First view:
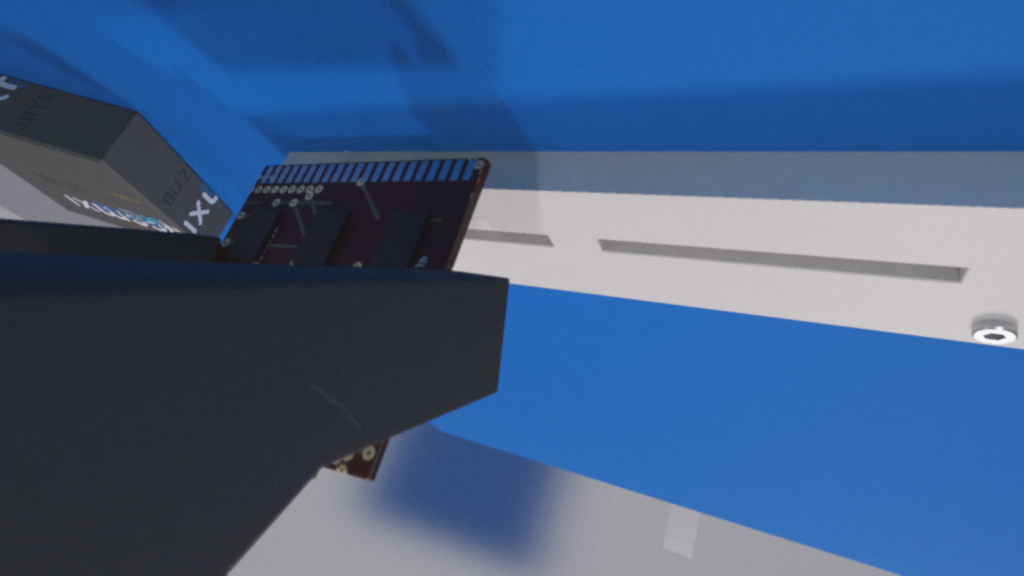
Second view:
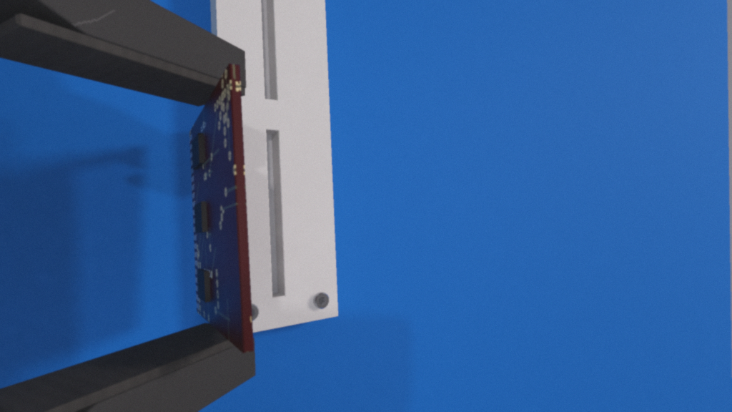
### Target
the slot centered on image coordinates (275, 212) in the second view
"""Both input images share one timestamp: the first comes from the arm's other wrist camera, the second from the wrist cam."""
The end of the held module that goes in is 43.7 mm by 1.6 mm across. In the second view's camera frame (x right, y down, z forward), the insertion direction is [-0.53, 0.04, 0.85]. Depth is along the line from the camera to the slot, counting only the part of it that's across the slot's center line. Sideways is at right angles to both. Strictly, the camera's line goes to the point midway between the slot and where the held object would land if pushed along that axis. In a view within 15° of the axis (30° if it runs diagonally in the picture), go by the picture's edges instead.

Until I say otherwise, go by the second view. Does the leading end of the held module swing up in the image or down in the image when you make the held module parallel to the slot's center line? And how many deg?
Up, 3 degrees
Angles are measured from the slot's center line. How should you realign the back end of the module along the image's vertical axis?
Tilt it down
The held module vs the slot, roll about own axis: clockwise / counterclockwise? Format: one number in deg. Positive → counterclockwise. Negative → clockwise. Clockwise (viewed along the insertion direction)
0
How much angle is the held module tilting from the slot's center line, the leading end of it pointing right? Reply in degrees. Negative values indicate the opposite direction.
0
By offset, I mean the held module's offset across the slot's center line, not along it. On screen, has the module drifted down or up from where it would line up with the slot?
Down
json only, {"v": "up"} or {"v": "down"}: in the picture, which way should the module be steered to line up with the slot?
{"v": "up"}
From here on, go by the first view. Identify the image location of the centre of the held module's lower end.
(366, 164)
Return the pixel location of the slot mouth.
(438, 231)
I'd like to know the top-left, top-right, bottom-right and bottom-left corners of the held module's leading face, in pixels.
(267, 164), (485, 156), (489, 164), (274, 170)
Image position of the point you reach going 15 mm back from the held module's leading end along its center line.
(327, 246)
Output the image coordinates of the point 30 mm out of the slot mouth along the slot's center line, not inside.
(371, 384)
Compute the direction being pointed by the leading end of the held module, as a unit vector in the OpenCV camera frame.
[0.28, -0.88, 0.40]
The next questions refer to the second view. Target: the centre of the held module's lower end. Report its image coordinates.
(196, 220)
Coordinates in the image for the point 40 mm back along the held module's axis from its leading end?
(236, 206)
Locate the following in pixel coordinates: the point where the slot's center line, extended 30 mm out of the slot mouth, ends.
(323, 209)
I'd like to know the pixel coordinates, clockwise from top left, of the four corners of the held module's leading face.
(189, 133), (196, 133), (203, 309), (196, 310)
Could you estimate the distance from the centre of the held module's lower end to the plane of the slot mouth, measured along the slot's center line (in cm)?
0.11 cm
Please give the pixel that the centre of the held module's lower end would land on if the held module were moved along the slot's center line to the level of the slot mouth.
(195, 220)
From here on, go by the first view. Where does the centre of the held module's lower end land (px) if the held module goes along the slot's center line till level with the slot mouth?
(369, 158)
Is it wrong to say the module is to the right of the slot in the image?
Yes
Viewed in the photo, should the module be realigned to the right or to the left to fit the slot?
Right
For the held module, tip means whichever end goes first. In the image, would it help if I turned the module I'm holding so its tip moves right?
Yes
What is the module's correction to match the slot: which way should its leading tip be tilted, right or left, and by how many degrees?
Right, 2 degrees
